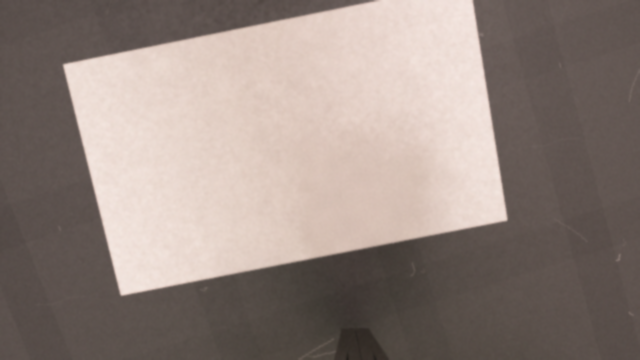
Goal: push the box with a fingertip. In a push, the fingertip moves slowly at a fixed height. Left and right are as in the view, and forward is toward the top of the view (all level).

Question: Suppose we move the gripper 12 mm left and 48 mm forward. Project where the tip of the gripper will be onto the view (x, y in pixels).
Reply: (314, 192)

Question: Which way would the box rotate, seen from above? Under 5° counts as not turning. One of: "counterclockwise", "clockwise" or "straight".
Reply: straight

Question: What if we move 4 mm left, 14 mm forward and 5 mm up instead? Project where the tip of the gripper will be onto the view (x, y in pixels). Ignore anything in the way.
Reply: (341, 313)
